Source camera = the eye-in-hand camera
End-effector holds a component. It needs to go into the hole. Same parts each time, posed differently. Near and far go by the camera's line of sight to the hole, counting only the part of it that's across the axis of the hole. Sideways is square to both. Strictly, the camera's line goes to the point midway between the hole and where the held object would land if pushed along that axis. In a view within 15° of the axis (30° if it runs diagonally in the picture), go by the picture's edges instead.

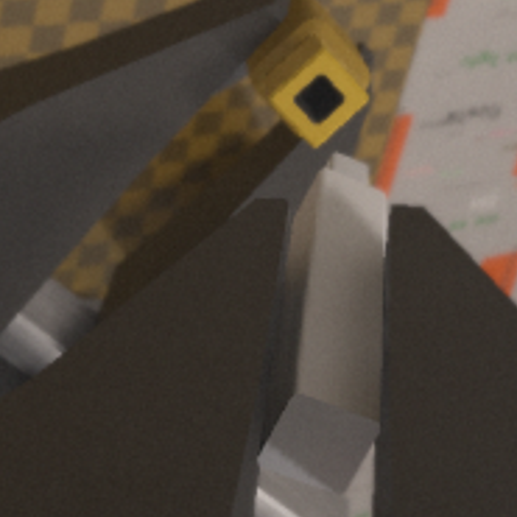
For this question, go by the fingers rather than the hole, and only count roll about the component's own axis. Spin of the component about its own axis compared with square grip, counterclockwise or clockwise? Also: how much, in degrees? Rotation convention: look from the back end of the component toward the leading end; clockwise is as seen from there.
clockwise, 21.5°

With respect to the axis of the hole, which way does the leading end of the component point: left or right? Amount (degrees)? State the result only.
right, 13.4°

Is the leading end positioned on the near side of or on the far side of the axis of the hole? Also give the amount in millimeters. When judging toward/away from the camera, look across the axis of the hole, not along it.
far side, 3.4 mm

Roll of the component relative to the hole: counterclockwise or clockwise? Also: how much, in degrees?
counterclockwise, 24.2°

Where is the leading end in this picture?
(343, 173)

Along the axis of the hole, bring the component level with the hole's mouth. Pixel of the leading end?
(325, 128)

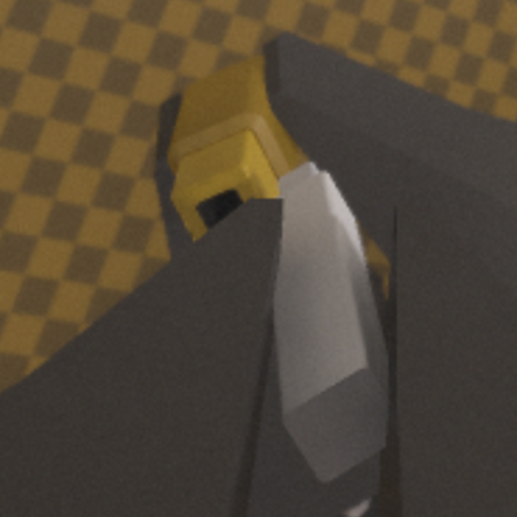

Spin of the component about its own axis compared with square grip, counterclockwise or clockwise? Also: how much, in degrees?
counterclockwise, 31.7°

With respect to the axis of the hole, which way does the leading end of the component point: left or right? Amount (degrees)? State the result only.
left, 6.4°

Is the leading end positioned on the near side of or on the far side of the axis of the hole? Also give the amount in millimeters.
near side, 4.7 mm

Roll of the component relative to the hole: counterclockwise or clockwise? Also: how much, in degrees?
counterclockwise, 3.1°

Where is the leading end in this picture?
(303, 184)

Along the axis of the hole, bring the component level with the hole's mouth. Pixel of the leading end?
(303, 176)

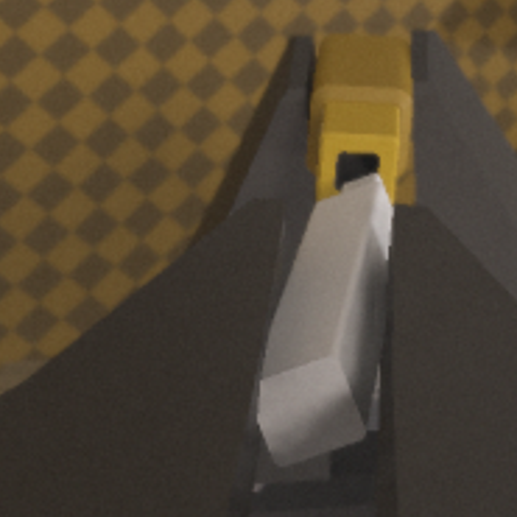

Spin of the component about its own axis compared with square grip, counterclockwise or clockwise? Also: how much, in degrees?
counterclockwise, 25.3°

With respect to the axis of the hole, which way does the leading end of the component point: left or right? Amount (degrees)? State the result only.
right, 5.8°

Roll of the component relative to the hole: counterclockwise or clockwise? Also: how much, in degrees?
counterclockwise, 25.6°

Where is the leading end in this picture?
(366, 195)

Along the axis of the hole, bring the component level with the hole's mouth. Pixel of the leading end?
(367, 172)

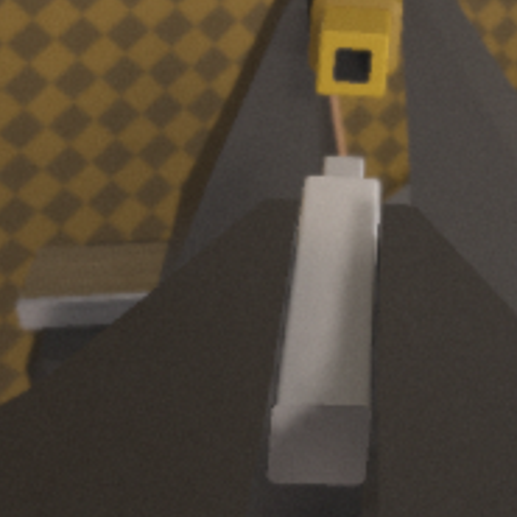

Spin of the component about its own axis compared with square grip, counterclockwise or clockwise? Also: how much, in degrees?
0.0°

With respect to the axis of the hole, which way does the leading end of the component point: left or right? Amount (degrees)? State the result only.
0.0°

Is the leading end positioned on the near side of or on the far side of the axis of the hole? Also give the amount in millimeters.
0.0 mm

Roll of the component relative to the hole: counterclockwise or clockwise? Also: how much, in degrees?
0.0°

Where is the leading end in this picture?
(342, 173)

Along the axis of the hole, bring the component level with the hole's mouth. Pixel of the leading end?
(352, 65)

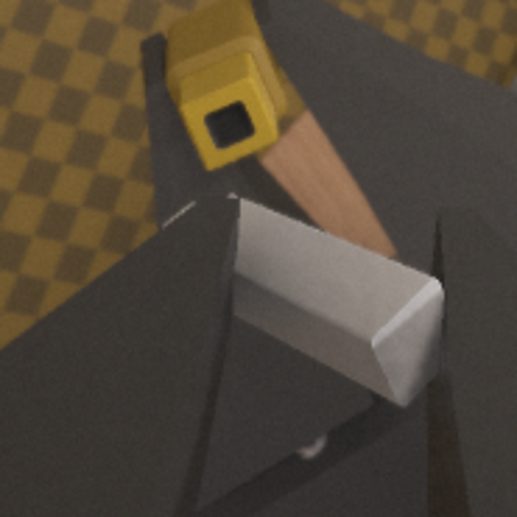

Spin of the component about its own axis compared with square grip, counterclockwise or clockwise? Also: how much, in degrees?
counterclockwise, 33.1°

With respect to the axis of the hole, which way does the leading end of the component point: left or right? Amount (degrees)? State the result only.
left, 28.3°

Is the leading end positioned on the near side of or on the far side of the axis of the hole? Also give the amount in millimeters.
far side, 4.8 mm

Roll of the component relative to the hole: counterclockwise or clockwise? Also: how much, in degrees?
counterclockwise, 1.9°

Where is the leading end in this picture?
(184, 229)

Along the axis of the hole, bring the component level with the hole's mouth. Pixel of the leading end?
(184, 172)

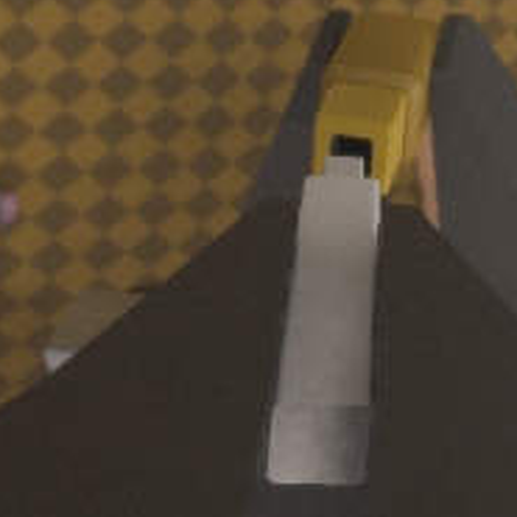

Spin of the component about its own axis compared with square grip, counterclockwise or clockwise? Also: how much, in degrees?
0.0°

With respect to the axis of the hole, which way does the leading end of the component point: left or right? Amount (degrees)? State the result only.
left, 10.2°

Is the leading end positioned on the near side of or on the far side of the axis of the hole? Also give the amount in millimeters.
far side, 0.1 mm

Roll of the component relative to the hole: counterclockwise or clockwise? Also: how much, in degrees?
0.0°

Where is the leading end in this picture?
(342, 173)

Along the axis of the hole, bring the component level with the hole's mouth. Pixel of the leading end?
(350, 156)

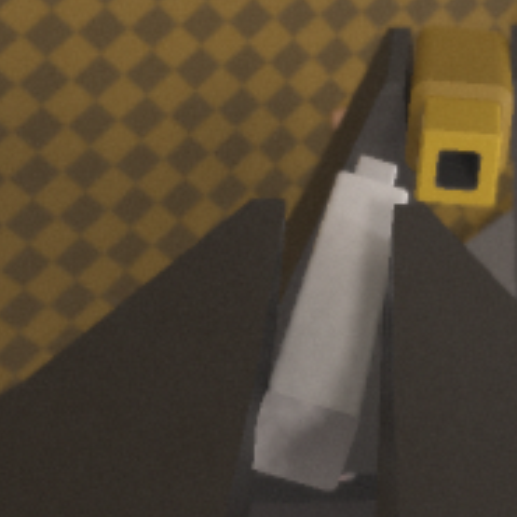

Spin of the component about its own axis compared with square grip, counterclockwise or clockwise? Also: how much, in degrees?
clockwise, 11.6°

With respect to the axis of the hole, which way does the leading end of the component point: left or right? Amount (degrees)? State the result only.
right, 3.9°

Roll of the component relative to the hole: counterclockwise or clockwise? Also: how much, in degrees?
clockwise, 11.6°

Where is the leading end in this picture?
(374, 176)

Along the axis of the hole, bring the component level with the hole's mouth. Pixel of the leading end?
(375, 166)

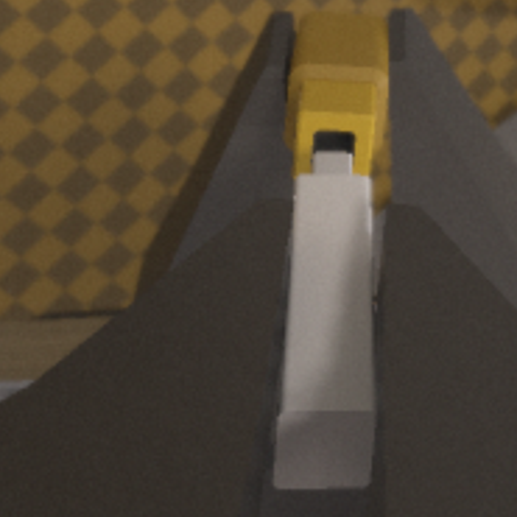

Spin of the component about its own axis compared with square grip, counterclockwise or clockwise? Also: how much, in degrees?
0.0°

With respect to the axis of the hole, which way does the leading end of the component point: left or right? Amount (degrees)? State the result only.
left, 1.8°

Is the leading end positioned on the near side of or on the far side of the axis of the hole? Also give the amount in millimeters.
near side, 2.3 mm

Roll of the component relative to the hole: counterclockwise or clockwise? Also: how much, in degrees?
counterclockwise, 0.9°

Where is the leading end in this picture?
(331, 169)

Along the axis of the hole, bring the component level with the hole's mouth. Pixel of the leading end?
(334, 130)
